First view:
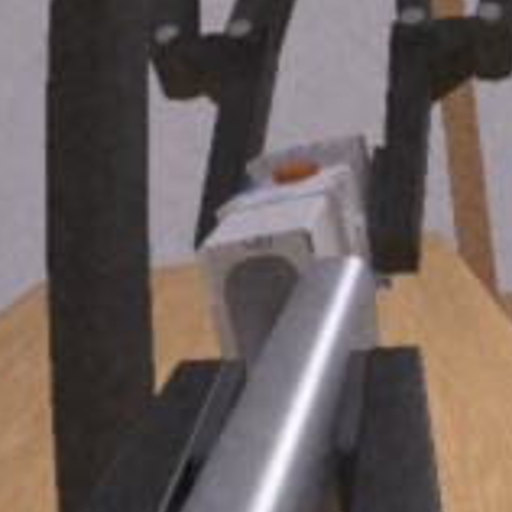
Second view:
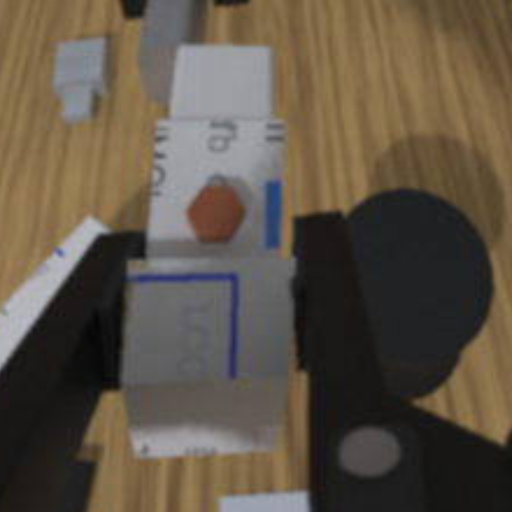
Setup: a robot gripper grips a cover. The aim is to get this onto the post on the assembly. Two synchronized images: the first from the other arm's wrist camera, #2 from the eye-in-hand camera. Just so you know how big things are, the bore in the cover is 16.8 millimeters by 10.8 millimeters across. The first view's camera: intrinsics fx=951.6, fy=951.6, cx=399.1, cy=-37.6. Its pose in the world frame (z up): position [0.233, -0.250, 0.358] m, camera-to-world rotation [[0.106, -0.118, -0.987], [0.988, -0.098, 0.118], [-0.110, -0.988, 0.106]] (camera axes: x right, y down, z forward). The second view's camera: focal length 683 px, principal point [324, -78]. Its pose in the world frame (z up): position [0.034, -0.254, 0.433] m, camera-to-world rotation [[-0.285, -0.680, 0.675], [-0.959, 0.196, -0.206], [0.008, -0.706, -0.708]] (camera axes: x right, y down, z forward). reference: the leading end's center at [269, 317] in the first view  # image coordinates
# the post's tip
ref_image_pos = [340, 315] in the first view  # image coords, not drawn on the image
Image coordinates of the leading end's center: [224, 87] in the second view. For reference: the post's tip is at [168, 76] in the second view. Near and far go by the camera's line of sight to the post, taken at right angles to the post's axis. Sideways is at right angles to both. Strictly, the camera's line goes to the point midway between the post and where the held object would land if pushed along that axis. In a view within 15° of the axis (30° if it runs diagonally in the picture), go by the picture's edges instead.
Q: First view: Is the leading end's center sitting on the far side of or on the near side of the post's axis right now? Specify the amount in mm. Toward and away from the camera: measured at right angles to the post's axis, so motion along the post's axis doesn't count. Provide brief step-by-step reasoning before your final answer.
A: The first view: leading end at [269, 317], post at [340, 315]
The second view: leading end at [224, 87], post at [168, 76]
Let g be the gap along the axis, d the offset away from the first view's camera, and s the offset to the right in the first view
s ≈ -8.3 mm
In the first view it looks -3.4 mm out along the axis: 0.42 g - 0.9 d - 0.07 s = -3.4
In the second view it looks 1.0 mm out along the axis: 0.76 g + 0.47 d + 0.45 s = 1.0
Solving: g = 2.7 mm, d = 5.7 mm
Answer: Far side, 5.7 mm
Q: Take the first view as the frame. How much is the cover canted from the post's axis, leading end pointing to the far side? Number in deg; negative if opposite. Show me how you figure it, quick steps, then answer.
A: Leading end at [269, 317]
50 mm back along its center line: [330, 203]
If it were straight, that would be at [330, 203]
The difference has a component of 0.0 px to the far side
At about 5.26 px/mm, that's 0.0 / 5.26 = 0.0 mm
Its back end leans asin(0.0 / 50) = 0° that way
Answer: 0
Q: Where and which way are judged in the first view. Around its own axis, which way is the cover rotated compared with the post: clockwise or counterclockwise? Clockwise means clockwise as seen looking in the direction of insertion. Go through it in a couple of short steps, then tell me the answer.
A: Across its leading end, its midline runs from [212, 328] to [327, 306]
Matched to the post, that would run from [211, 319] to [328, 315]
So it's rolled about 8° clockwise
Answer: Clockwise
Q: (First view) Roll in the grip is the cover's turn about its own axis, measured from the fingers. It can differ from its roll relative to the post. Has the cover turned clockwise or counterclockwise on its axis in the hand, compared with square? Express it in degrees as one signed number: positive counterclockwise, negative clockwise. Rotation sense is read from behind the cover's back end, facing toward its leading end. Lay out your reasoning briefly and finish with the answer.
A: Across its leading end, its midline runs from [212, 328] to [327, 306]
Square in the fingers, that would run from [211, 319] to [328, 315]
So it's rolled about 8° clockwise
Answer: -8
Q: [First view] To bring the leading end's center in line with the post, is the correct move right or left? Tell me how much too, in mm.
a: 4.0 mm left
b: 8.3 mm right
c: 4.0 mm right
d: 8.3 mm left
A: b
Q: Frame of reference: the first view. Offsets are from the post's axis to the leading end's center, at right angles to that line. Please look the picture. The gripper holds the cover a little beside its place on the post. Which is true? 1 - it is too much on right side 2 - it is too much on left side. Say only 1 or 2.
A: 2
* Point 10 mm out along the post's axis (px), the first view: [351, 285]
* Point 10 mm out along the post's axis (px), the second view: [162, 122]
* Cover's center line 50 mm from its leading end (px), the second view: [206, 419]
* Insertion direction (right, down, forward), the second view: [-0.07, -0.60, 0.80]
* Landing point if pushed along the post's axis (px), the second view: [225, 75]
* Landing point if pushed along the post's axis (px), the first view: [264, 326]
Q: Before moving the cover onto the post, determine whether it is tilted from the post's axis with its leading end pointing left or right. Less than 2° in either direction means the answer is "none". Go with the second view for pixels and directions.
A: none
